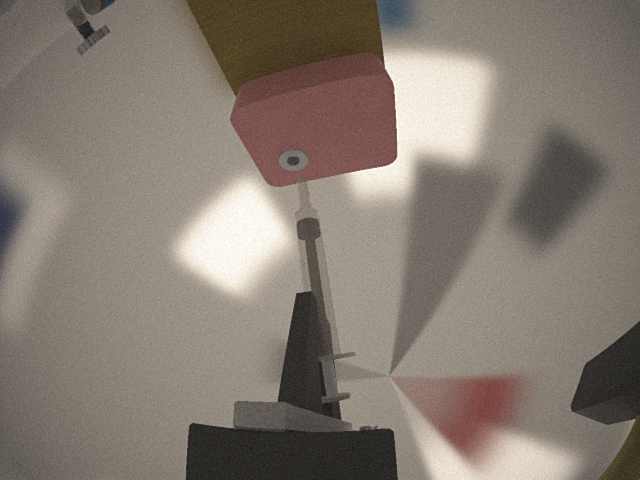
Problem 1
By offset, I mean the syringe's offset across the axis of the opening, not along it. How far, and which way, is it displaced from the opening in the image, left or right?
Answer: 4 mm right
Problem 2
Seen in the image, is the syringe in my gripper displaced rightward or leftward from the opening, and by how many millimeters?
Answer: Rightward, 4 mm
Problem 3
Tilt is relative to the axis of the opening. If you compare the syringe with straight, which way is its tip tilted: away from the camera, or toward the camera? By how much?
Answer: Toward the camera, 4 degrees
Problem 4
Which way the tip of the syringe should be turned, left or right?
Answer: It should be turned to the right.
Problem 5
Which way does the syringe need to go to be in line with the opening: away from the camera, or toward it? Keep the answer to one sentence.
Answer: It needs to go away from the camera.
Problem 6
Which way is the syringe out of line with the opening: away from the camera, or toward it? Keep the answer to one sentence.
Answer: It is out of line toward the camera.
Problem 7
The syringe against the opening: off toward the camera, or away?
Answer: toward the camera
